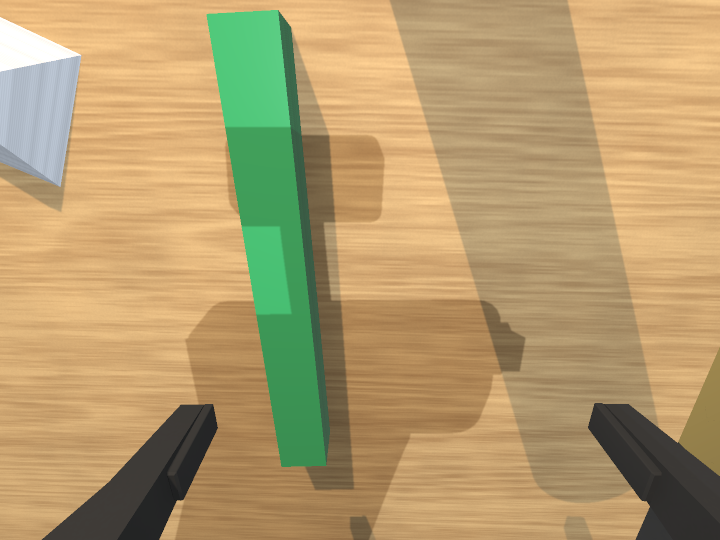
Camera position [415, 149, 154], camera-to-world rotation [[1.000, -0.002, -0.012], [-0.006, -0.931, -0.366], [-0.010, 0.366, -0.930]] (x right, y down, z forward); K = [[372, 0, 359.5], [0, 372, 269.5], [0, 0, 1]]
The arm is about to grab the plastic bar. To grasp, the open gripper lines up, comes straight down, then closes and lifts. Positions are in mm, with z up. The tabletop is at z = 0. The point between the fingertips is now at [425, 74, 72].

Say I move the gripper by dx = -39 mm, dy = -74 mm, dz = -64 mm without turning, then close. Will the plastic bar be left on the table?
No

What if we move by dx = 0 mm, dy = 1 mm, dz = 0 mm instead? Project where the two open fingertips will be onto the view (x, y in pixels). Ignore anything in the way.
[215, 412] and [590, 412]

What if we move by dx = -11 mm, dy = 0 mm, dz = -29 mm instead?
[216, 355] and [512, 354]

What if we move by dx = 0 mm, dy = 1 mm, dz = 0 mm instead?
[216, 414] and [590, 413]
